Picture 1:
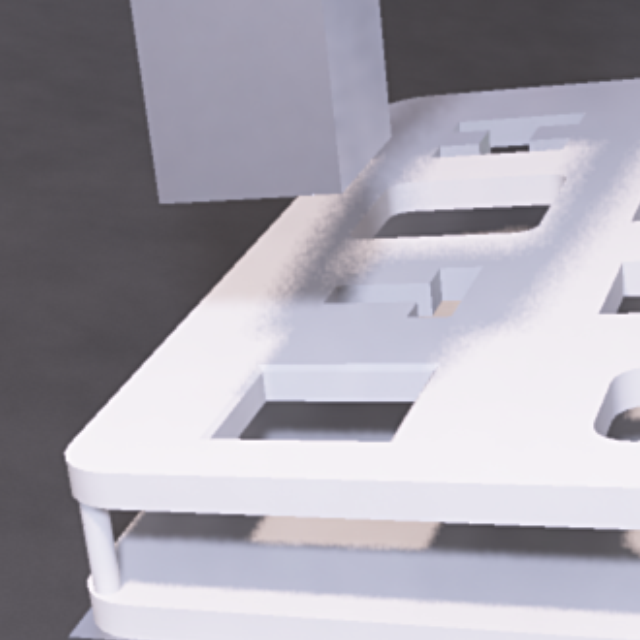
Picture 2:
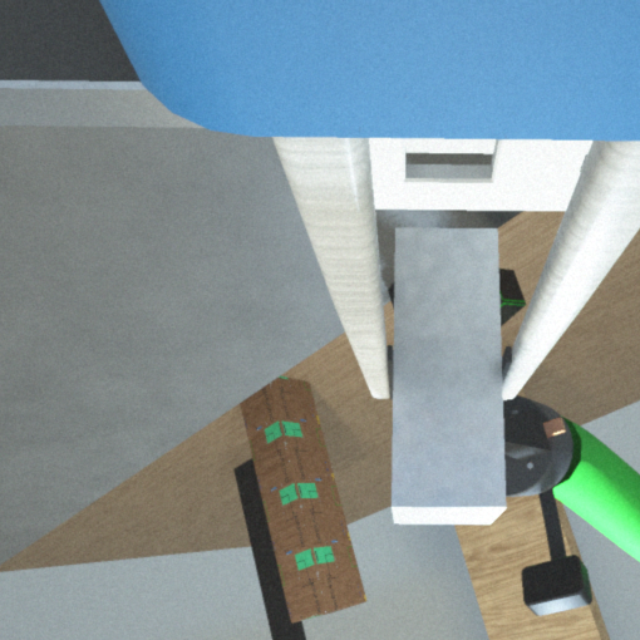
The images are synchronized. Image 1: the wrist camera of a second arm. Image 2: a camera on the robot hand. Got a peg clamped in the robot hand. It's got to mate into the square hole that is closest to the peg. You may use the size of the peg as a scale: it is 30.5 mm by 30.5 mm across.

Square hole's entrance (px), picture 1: (321, 400)
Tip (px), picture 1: (276, 170)
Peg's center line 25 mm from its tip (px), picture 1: (259, 22)
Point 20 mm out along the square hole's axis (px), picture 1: (308, 294)
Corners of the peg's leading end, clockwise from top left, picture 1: (159, 203), (219, 149), (391, 136), (341, 193)
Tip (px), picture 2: (443, 258)
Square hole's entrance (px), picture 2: (451, 147)
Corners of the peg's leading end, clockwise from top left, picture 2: (395, 227), (497, 228), (484, 285), (397, 284)
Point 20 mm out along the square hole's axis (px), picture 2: (452, 198)
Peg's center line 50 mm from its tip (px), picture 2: (444, 405)
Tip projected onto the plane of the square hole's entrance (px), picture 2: (442, 147)
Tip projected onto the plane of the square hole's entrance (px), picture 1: (303, 400)
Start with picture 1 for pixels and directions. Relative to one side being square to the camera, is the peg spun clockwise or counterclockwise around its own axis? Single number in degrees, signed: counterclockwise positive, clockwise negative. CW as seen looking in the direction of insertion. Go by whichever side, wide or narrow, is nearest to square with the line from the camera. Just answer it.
-19
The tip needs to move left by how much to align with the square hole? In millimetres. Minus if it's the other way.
-2.9
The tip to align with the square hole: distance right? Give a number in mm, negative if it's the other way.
2.9
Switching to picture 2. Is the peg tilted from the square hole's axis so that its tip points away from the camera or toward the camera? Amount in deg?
0°
